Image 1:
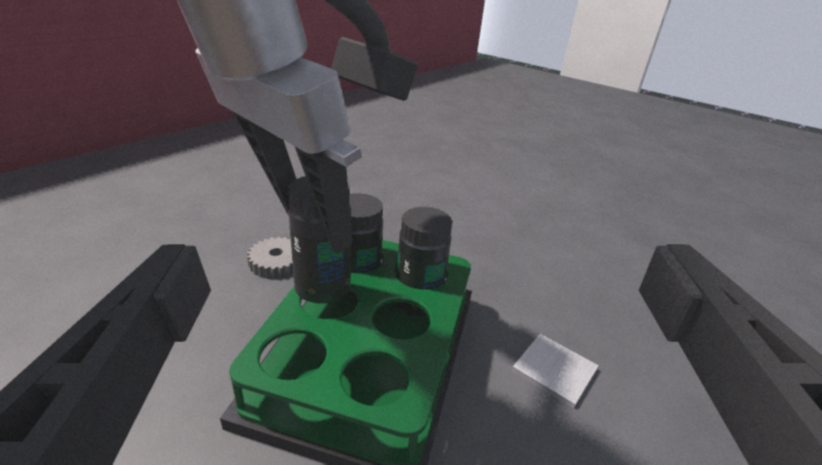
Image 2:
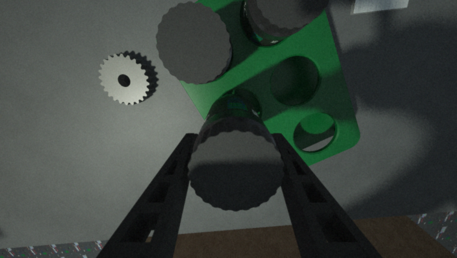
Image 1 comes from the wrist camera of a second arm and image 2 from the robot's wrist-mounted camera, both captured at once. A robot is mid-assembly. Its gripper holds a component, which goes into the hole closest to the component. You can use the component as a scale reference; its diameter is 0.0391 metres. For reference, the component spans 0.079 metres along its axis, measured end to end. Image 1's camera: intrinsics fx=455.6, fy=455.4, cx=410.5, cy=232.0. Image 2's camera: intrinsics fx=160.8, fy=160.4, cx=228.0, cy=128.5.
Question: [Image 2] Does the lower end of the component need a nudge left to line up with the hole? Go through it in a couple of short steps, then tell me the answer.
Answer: Leading end at (232, 116), hole at (238, 112)
Gap along the axis ≈ 7.7 mm
Pushed straight in, it lands at (231, 114)
Its miss has a component of 6.4 px left
Scale that way ≈ 1.13 px/mm
Offset = 6.4 / 1.13 = 5.7 mm
Final answer: No

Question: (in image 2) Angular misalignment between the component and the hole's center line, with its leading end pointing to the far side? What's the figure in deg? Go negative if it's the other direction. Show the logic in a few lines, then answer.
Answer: Leading end at (232, 116)
50 mm back along its center line: (233, 142)
If it were straight, that would be at (233, 142)
The difference has a component of 0.1 px to the far side
At about 1.63 px/mm, that's 0.1 / 1.63 = 0.1 mm
Its tail end leans asin(0.1 / 50) = 0° that way
Final answer: 0

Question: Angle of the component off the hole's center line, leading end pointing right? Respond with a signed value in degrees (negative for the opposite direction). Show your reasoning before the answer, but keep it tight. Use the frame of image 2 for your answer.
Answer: Leading end at (232, 116)
50 mm back along its center line: (233, 142)
If it were straight, that would be at (233, 142)
The difference has a component of 0.1 px left
At about 1.8 px/mm, that's 0.1 / 1.8 = 0.1 mm
Its tail end leans asin(0.1 / 50) = 0° that way
Final answer: 0
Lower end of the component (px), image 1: (322, 287)
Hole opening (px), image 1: (329, 298)
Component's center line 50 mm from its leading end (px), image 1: (320, 227)
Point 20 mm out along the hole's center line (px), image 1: (329, 276)
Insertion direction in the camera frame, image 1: [-0.08, 0.84, 0.54]
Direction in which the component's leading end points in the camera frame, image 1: [-0.08, 0.84, 0.54]
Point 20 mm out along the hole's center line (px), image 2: (239, 119)
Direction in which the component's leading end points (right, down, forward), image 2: [0.00, -0.35, 0.93]
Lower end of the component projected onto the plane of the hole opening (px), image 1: (323, 295)
